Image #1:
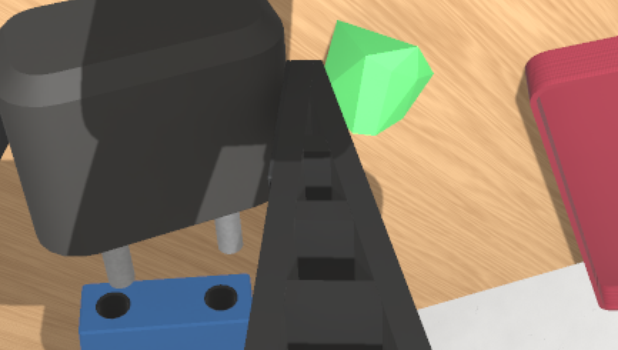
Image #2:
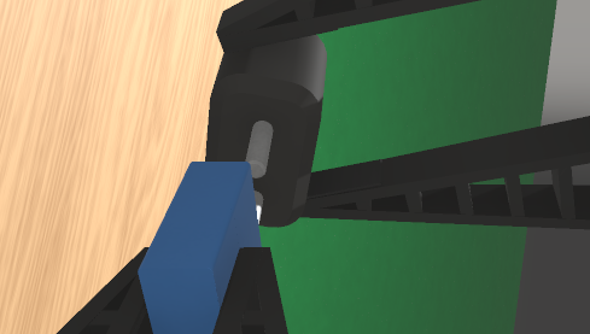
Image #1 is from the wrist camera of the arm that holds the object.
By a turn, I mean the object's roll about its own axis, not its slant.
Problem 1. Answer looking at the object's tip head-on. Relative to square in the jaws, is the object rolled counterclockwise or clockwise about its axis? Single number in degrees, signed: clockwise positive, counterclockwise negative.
25
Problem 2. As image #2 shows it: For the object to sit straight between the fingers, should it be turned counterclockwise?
Yes
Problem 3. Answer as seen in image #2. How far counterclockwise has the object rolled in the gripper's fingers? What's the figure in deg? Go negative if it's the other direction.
-25
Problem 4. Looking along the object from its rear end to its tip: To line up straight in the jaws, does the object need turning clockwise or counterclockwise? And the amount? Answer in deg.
Clockwise, 25°
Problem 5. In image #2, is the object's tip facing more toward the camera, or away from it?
Toward
